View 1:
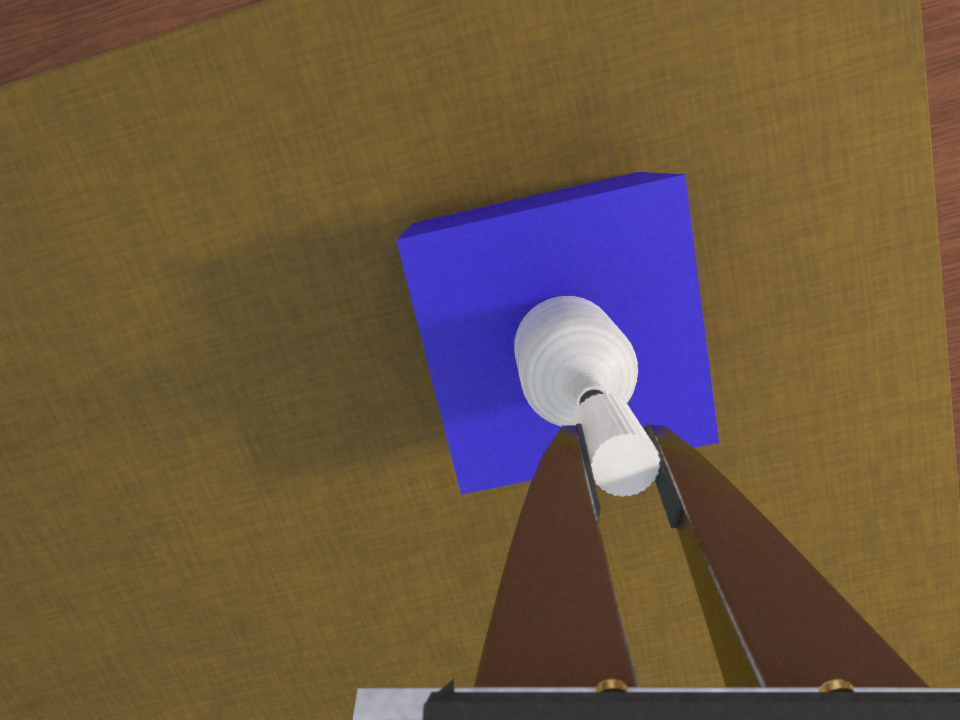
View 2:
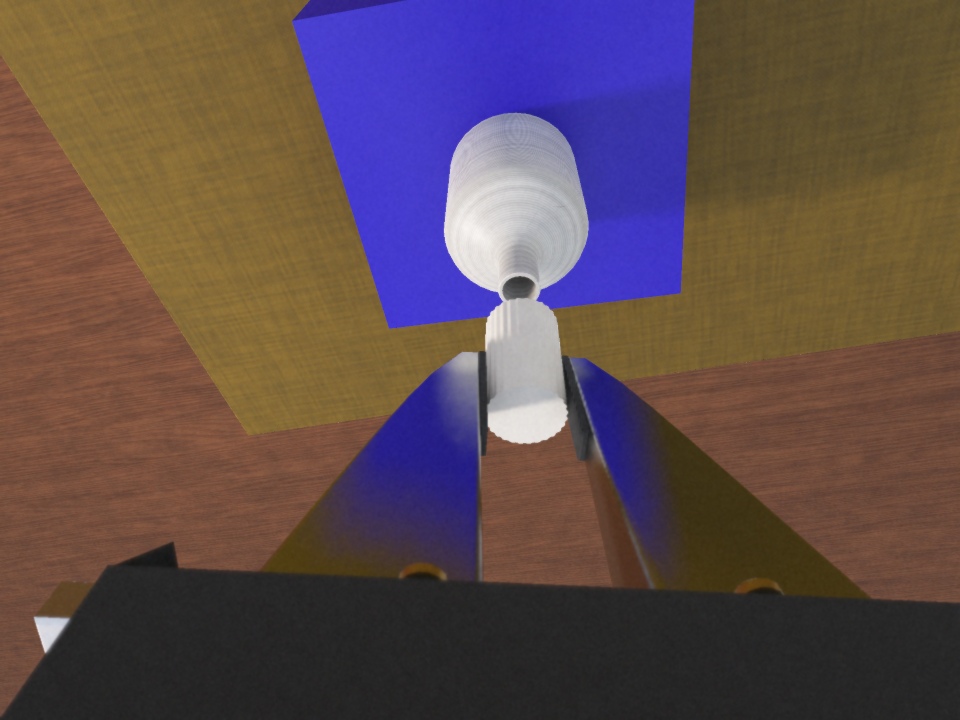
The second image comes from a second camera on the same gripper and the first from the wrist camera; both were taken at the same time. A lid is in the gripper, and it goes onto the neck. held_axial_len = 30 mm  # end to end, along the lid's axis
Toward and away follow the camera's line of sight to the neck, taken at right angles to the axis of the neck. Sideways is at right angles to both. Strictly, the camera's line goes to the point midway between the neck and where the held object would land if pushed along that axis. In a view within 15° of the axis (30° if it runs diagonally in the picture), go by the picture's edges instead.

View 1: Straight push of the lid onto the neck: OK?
Yes. It's lined up and straight, so guide it straight on.
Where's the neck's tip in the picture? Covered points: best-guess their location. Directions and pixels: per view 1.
[593, 402]
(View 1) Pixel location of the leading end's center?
[602, 420]
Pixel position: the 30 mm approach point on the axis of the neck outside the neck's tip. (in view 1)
[612, 441]
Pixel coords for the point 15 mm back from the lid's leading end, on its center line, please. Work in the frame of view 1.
[613, 441]
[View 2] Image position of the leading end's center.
[521, 327]
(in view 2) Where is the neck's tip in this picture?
[519, 290]
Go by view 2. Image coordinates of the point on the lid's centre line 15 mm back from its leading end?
[523, 368]
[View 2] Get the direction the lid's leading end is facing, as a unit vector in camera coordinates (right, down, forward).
[0.02, -0.65, 0.76]
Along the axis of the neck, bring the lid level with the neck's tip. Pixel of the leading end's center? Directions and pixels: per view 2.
[519, 290]
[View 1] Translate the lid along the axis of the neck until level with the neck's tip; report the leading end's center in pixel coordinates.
[593, 402]
